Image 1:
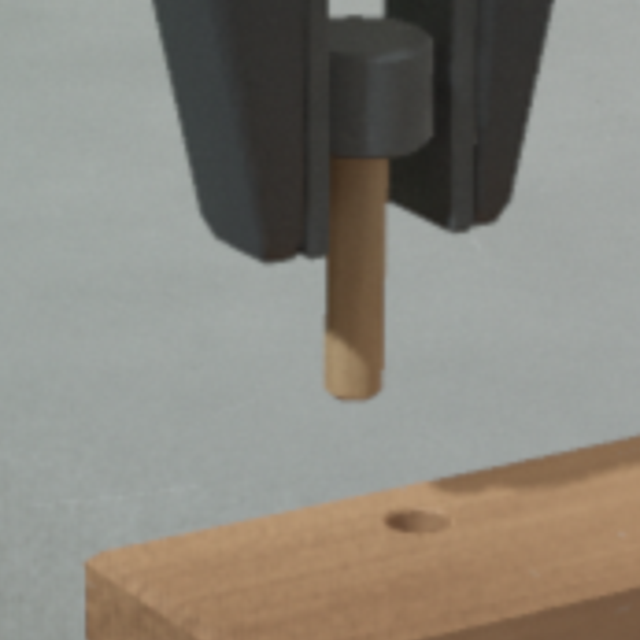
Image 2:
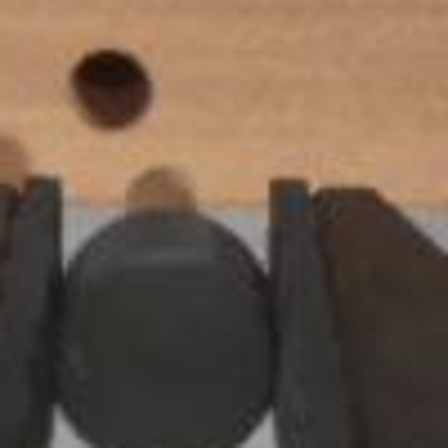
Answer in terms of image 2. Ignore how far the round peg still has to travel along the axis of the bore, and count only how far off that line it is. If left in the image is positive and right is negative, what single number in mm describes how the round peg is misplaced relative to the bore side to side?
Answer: -4 mm
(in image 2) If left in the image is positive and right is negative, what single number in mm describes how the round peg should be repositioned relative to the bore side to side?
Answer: +4 mm
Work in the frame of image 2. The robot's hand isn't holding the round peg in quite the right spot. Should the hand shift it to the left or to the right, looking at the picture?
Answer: It should shift it to the left.
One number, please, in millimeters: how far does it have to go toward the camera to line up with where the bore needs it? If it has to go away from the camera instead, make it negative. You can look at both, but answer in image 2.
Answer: +4 mm
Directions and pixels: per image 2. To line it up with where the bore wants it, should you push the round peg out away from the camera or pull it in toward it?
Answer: Pull in
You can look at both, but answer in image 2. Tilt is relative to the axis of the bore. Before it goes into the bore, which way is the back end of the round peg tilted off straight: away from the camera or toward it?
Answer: The back end is tilted 2° toward the camera.
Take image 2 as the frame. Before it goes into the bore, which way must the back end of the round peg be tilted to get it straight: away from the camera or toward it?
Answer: The back end must be tilted 2° away from the camera.
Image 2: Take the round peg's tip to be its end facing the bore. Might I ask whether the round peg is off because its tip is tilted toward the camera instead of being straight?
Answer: No
